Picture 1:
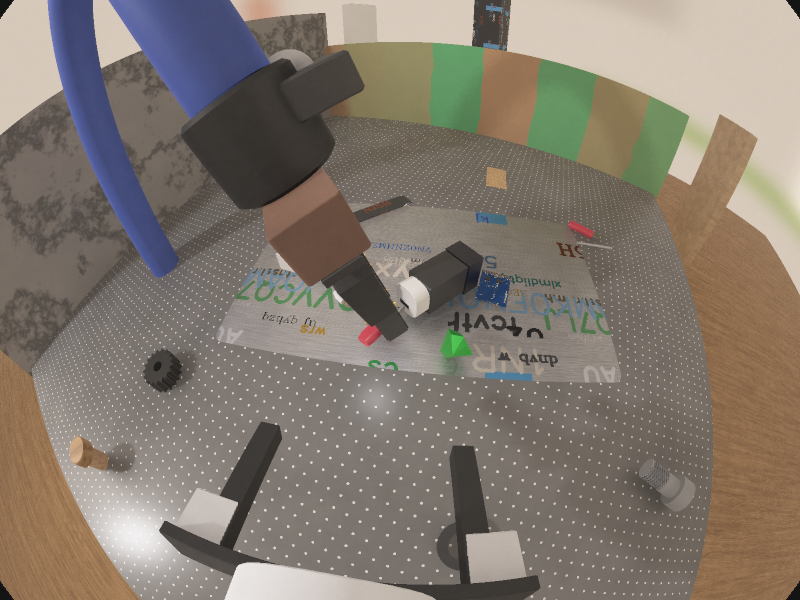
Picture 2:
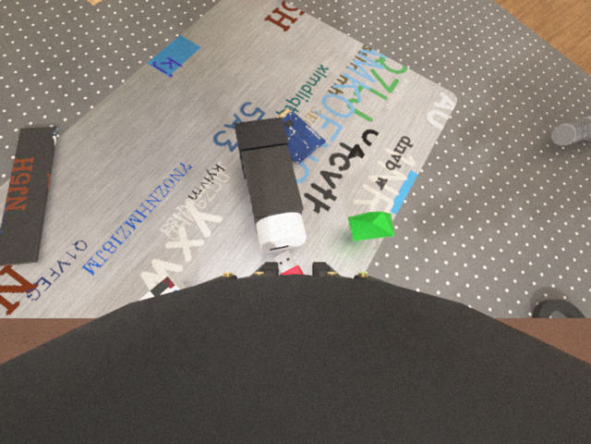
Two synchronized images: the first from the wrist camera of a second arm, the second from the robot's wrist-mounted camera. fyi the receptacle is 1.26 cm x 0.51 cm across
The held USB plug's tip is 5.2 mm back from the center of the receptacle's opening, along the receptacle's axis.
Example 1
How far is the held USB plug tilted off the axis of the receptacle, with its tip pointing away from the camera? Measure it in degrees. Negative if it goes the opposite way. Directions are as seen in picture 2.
-1
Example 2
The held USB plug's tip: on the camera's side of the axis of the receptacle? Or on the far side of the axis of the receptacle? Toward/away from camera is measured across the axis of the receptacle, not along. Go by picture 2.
Camera's side
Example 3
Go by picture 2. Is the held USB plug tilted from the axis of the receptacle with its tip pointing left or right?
Left
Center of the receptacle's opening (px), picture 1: (404, 303)
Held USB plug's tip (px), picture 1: (400, 304)
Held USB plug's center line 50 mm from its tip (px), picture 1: (365, 339)
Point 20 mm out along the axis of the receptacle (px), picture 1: (387, 313)
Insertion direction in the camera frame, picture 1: [0.79, -0.48, 0.39]
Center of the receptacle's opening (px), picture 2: (279, 247)
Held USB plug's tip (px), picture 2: (280, 254)
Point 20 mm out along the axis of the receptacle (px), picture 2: (285, 276)
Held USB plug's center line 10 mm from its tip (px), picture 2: (287, 267)
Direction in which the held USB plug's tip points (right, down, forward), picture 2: [-0.46, -0.85, 0.25]
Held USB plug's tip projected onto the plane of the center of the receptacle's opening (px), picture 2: (279, 246)
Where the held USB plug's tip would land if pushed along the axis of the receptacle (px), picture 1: (404, 301)
